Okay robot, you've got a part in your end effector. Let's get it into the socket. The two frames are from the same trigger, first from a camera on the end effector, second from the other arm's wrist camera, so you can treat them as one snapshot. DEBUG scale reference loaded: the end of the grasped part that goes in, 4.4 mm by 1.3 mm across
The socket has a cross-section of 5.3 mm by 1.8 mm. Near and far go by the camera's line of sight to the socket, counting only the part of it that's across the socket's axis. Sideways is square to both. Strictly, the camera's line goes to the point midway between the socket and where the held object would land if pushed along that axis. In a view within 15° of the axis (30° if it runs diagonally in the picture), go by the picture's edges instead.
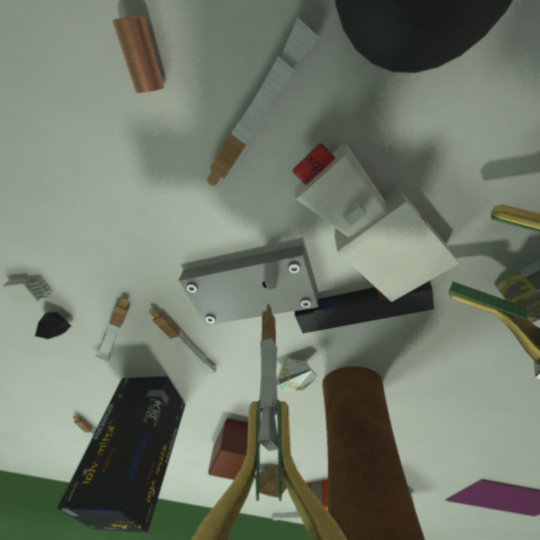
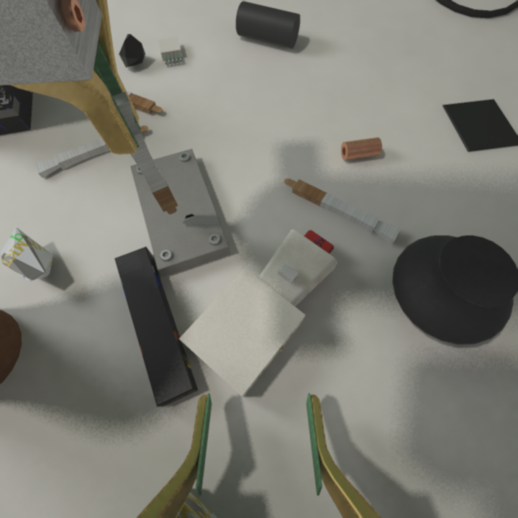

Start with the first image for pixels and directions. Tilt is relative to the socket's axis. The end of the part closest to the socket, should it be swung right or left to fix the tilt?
It should be swung right.
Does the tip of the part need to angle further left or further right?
Further right
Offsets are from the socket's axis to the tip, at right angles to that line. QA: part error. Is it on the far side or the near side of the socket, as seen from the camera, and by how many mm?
Far side, 5.6 mm
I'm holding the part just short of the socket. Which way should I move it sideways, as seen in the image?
Left.
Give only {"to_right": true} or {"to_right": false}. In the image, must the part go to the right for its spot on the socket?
{"to_right": false}
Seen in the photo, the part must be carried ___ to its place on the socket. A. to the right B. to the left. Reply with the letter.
B
